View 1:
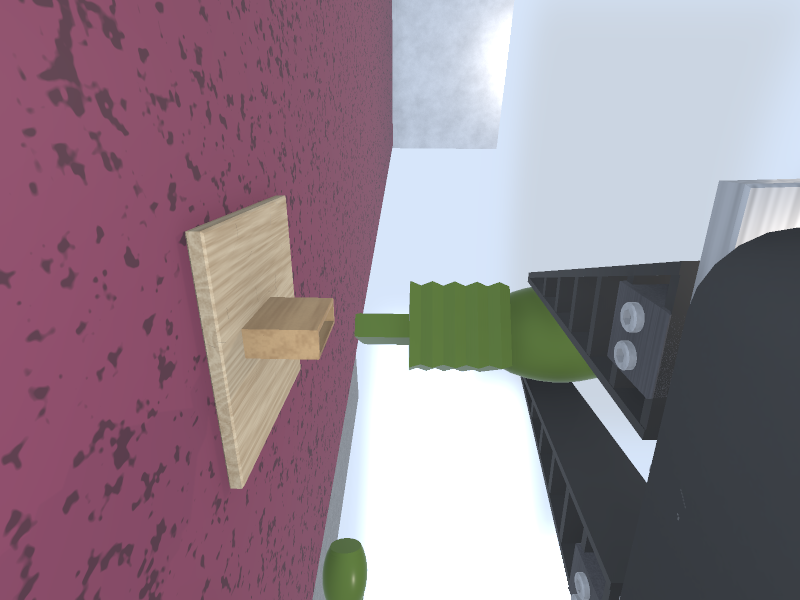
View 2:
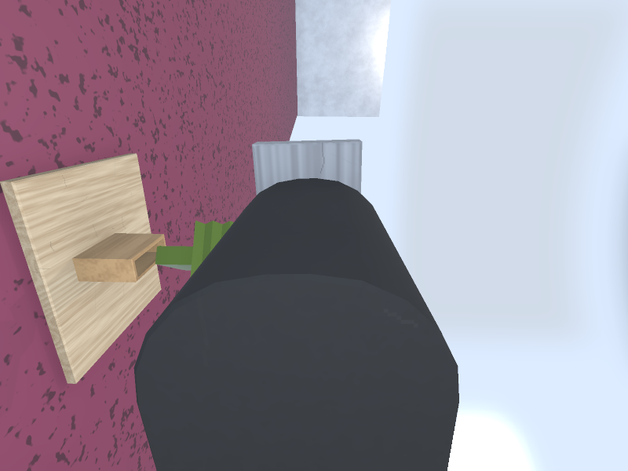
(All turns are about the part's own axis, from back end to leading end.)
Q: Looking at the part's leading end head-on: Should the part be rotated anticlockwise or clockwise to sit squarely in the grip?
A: Clockwise
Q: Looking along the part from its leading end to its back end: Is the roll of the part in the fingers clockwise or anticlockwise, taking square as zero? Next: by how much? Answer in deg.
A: Anticlockwise, 32 degrees
